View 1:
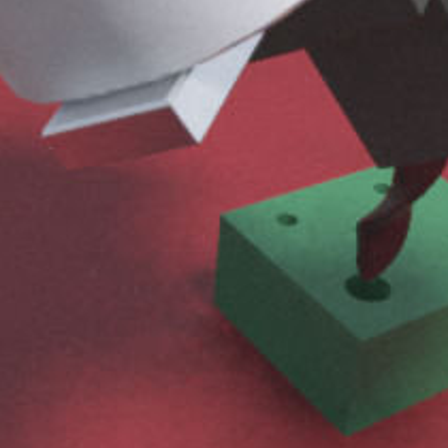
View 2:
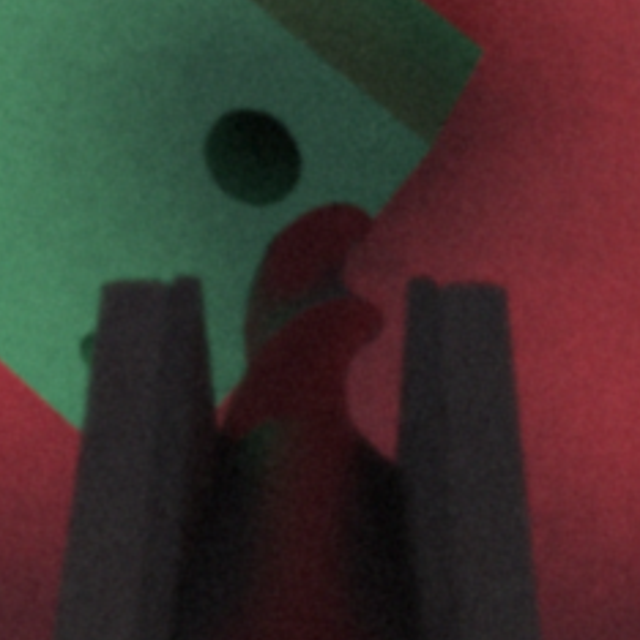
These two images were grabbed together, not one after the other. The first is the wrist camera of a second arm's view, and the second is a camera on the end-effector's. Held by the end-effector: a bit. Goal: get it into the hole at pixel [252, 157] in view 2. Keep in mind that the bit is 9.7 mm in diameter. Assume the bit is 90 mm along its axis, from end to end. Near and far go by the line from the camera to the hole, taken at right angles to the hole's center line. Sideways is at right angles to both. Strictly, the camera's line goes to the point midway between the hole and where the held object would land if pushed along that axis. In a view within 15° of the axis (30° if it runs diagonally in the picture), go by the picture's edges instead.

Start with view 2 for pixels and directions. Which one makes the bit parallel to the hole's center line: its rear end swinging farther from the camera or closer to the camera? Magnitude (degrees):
20° farther

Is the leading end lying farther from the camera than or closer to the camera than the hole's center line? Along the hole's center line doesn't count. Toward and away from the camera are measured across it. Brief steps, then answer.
View 2: leading end at [318, 238], hole at [252, 157]
View 1: leading end at [366, 261], hole at [368, 287]
Let g be the gap along the axis, d the offset away from view 2's camera, and s the offset to the right in view 2
s ≈ 8.9 mm
In view 2 it looks 1.4 mm out along the axis: 0.53 g + 0.85 d - 0.05 s = 1.4
In view 1 it looks 5.0 mm out along the axis: 0.81 g + 0.4 d - 0.43 s = 5.0
Solving: g = 14.2 mm, d = -6.7 mm
Answer: closer

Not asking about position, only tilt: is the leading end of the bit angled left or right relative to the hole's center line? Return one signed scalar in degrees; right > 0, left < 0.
-6
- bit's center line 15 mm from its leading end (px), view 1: [388, 216]
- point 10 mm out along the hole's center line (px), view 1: [374, 248]
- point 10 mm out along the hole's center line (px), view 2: [213, 204]
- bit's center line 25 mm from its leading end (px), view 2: [313, 340]
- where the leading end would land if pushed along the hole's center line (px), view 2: [364, 166]
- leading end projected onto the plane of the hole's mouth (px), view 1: [357, 318]

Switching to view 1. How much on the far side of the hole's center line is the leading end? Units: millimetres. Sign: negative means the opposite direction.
-11.0

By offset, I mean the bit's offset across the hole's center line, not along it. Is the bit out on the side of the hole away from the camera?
No
